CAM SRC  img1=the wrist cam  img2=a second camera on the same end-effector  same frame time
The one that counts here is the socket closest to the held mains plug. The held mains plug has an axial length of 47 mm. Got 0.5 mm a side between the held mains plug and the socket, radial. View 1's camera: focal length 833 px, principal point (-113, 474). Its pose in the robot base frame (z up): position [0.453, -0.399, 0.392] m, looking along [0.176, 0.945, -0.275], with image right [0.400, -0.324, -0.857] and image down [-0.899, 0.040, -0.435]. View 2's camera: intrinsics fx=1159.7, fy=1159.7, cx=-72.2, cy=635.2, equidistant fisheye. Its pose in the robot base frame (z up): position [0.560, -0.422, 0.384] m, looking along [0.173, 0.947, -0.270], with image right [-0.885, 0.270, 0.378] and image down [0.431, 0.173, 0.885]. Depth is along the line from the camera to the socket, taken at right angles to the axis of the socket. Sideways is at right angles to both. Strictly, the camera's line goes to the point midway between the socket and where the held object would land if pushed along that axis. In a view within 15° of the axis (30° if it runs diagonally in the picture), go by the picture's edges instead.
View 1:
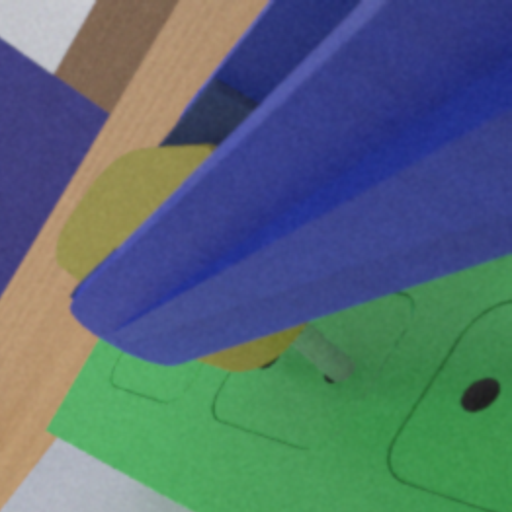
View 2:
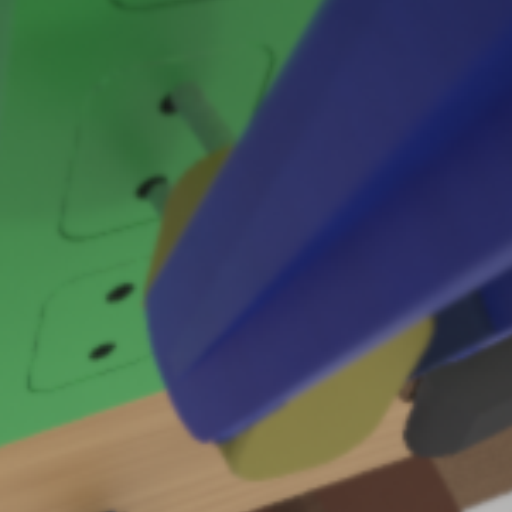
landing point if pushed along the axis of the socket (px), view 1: (309, 364)
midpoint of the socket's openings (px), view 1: (301, 362)
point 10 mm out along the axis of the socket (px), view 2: (197, 197)

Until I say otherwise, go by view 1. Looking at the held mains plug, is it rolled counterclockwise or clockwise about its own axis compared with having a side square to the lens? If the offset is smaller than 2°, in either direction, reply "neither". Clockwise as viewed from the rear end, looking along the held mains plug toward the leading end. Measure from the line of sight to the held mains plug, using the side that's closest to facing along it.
counterclockwise
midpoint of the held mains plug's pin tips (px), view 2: (171, 142)
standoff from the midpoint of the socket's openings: 1 mm
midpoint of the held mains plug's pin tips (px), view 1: (304, 360)

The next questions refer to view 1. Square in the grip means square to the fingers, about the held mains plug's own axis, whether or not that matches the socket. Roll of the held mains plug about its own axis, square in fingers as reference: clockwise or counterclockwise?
clockwise

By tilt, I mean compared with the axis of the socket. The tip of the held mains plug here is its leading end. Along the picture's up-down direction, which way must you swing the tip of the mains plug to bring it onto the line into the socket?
Upward

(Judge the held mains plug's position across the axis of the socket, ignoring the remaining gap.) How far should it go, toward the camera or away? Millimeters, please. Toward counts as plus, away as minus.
-2 mm

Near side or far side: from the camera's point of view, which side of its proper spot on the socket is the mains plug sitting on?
Near side
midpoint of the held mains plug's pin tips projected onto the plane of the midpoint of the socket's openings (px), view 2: (166, 135)
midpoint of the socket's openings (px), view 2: (163, 146)
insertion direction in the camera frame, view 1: [0.86, 0.44, 0.27]
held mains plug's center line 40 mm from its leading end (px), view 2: (307, 358)
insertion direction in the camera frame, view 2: [-0.38, -0.89, 0.27]

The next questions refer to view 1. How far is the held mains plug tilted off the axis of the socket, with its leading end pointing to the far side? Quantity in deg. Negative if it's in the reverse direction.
+5

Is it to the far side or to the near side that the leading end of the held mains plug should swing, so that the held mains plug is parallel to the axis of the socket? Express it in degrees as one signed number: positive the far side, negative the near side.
-5
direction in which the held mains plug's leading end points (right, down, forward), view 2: [-0.31, -0.87, 0.39]
